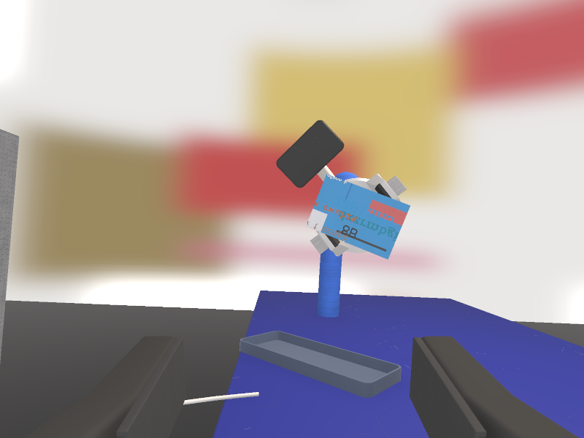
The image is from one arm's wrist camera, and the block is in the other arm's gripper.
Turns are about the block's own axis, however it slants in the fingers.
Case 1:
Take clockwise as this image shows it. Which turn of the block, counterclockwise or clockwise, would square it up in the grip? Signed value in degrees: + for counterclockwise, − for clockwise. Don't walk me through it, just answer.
-31
